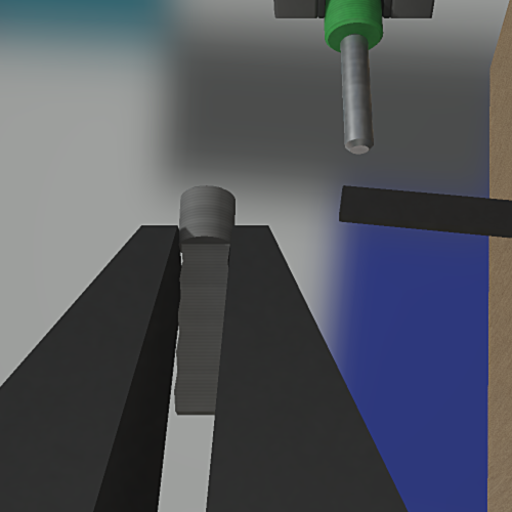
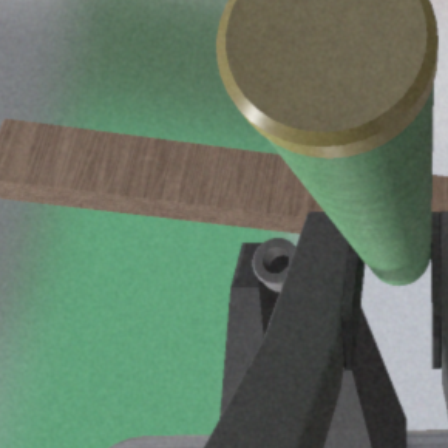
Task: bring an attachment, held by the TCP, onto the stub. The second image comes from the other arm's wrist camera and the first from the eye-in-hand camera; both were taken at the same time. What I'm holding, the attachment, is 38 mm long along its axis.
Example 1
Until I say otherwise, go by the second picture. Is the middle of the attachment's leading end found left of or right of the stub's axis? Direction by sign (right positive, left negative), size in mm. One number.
-27
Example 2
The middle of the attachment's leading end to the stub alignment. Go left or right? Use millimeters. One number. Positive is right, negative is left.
+27
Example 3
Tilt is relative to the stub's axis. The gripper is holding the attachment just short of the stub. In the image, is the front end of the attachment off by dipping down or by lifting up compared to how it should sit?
up
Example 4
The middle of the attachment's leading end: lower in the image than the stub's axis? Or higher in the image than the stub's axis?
Higher
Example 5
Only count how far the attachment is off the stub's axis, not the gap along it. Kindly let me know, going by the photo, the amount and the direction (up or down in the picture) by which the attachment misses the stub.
Up, 2 mm
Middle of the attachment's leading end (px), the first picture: (208, 198)
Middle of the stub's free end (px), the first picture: (359, 149)
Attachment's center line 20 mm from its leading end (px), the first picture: (204, 304)
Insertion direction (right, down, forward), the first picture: [0.00, -0.95, 0.32]
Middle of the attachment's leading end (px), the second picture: (275, 260)
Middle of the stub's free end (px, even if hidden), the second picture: (403, 265)
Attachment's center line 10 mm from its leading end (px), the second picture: (283, 269)
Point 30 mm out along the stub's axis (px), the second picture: (407, 277)
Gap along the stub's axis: 8 mm
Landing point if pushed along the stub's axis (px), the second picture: (268, 256)
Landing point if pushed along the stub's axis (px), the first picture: (209, 155)
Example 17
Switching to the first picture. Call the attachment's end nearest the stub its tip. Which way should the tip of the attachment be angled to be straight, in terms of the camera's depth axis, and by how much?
Toward the camera, 6°
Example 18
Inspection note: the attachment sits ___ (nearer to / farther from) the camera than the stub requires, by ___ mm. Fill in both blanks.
Farther from, 1 mm
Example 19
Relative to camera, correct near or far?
Near
